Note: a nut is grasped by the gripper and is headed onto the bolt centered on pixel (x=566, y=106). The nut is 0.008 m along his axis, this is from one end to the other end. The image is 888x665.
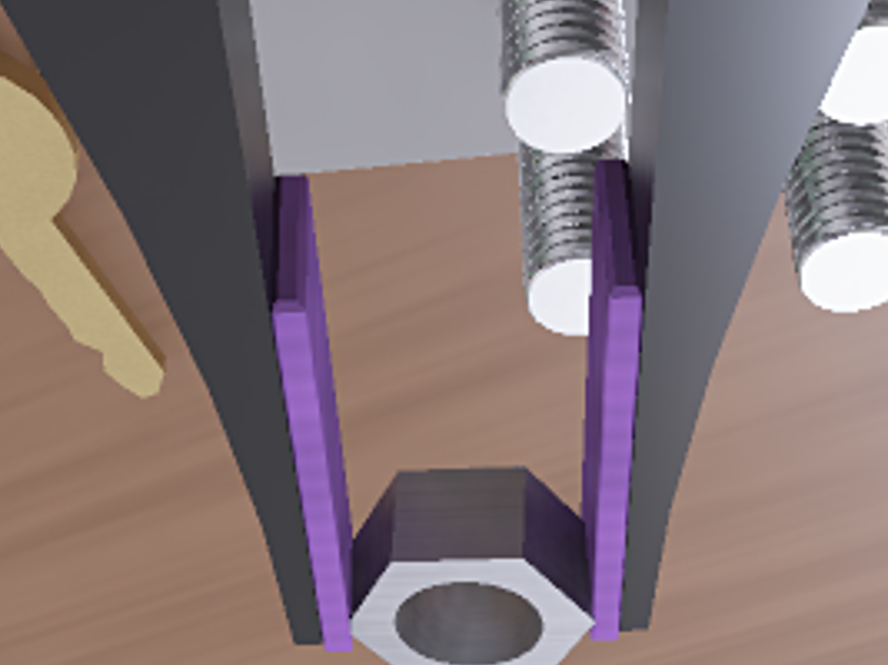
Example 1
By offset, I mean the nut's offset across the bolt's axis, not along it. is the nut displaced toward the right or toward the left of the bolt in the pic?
toward the left

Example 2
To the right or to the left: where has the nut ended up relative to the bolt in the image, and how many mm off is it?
To the left, 8.4 mm

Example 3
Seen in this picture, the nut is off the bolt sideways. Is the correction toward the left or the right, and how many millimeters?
Toward the right, 8.4 mm

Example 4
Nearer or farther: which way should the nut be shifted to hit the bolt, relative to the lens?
Nearer

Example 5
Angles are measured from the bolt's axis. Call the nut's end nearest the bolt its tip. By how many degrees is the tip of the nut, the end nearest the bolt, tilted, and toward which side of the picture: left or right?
3° to the right

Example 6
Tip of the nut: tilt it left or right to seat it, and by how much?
Left by 3°

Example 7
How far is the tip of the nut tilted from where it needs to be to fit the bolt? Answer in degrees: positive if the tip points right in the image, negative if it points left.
+3°
